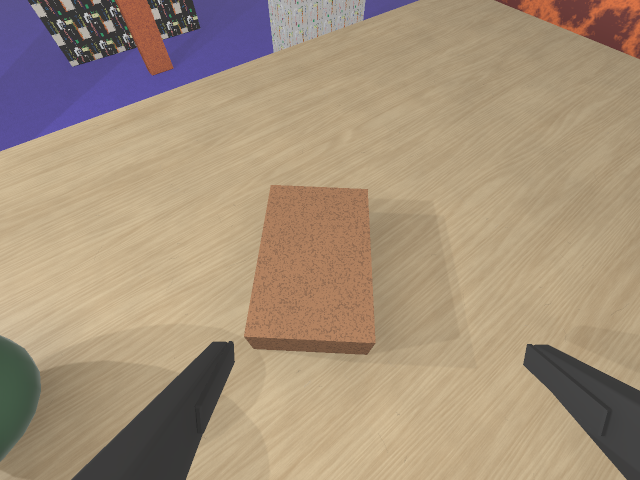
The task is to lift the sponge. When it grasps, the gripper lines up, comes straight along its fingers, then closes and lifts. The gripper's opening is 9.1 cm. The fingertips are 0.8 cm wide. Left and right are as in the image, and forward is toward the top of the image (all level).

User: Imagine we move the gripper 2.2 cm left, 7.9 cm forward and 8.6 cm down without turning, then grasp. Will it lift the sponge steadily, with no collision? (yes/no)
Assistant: yes

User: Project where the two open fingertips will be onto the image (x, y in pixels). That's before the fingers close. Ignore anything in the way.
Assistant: [247, 258] and [378, 260]

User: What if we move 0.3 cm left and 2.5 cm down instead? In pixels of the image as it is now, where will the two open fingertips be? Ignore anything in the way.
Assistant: [240, 365] and [476, 367]

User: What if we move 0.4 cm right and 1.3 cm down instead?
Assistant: [255, 359] and [513, 361]
